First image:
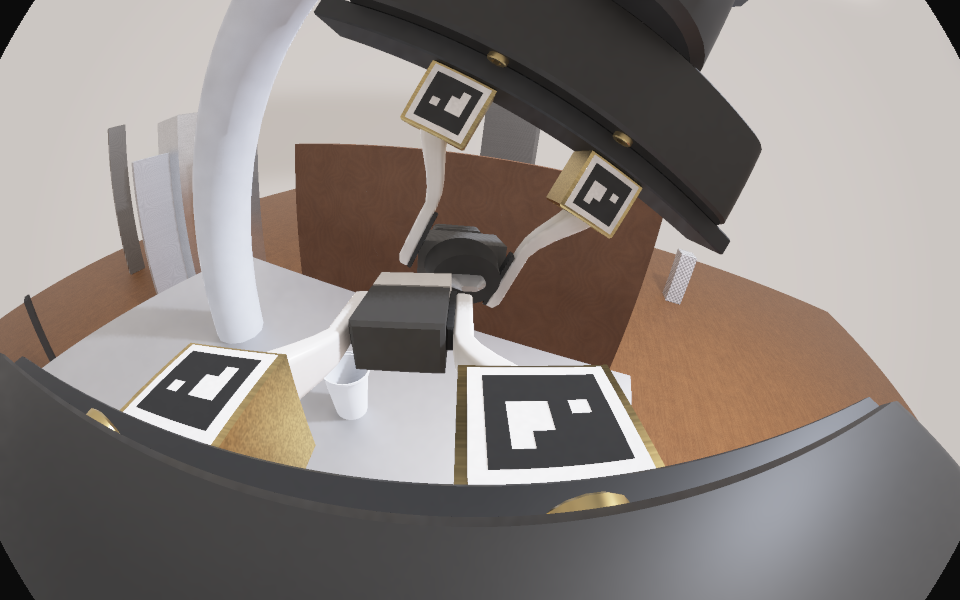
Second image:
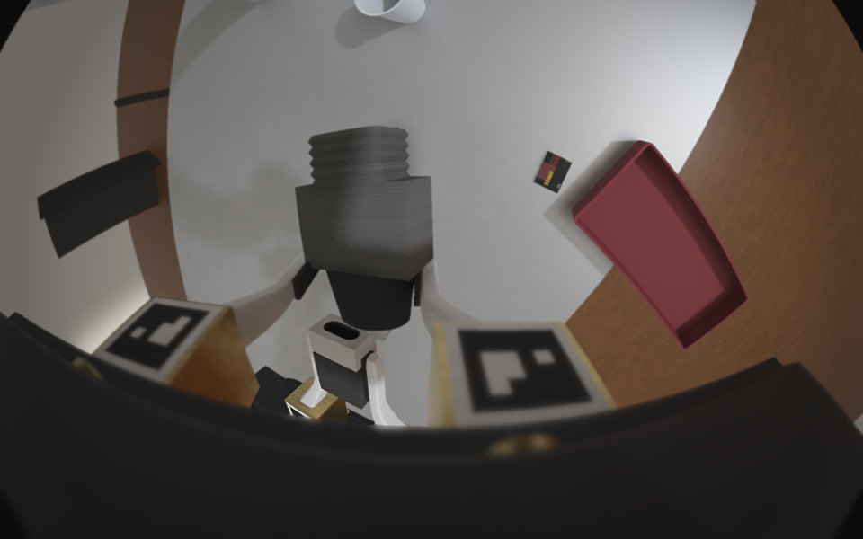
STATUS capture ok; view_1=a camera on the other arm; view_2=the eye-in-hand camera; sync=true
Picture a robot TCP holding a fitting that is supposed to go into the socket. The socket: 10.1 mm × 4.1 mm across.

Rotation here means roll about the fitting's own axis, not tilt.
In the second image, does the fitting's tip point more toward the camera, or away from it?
away

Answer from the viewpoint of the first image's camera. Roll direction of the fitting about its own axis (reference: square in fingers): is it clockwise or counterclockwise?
counterclockwise

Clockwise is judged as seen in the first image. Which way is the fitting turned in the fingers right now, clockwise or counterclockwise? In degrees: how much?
counterclockwise, 22.4°

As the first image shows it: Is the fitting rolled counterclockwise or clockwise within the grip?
counterclockwise
